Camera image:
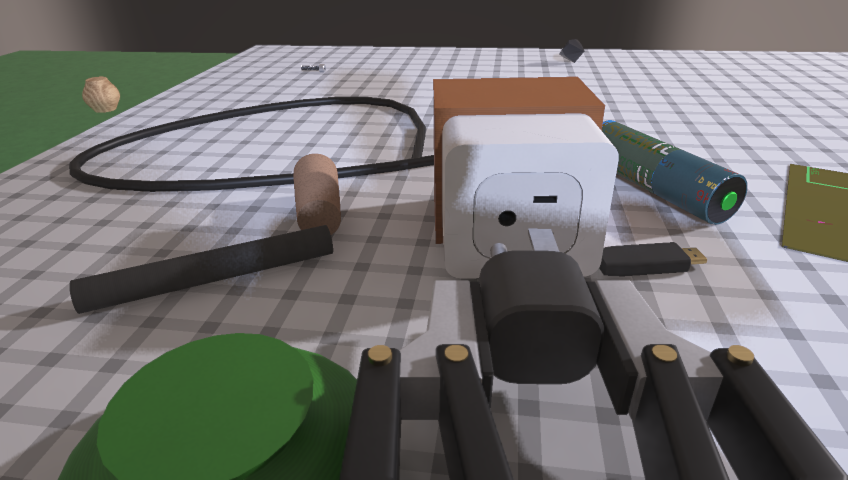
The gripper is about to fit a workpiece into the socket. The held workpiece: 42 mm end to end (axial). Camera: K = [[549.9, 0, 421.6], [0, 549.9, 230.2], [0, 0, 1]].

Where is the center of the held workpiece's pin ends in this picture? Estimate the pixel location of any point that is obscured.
[518, 249]
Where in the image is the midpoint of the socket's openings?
[526, 218]
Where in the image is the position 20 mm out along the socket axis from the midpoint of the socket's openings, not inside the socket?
[538, 252]
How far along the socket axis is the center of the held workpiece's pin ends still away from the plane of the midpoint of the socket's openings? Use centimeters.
1.42 cm
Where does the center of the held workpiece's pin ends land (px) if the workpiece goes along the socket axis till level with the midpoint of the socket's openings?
[512, 225]
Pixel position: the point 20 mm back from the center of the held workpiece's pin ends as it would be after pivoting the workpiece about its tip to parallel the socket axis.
[530, 290]
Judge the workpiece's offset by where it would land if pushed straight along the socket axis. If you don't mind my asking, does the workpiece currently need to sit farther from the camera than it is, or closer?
closer
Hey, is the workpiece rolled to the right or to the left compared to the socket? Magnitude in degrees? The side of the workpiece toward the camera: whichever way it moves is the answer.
1 degree right
